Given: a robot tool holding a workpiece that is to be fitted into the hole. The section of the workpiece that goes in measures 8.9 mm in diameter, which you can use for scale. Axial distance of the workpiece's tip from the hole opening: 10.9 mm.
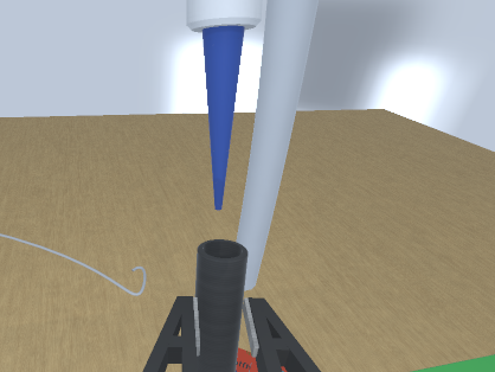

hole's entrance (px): (222, 249)
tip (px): (218, 208)
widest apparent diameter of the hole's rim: 40 px
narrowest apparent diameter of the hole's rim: 17 px
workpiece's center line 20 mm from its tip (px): (220, 127)
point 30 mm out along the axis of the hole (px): (231, 132)
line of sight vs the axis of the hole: 64 degrees
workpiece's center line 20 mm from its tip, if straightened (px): (223, 127)
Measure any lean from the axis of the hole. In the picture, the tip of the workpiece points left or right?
right
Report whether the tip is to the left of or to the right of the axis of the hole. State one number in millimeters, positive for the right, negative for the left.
-1.8
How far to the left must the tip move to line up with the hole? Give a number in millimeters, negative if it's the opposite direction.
-1.8
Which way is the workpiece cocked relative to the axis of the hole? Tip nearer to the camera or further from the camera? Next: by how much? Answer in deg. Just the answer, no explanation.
1 degree further
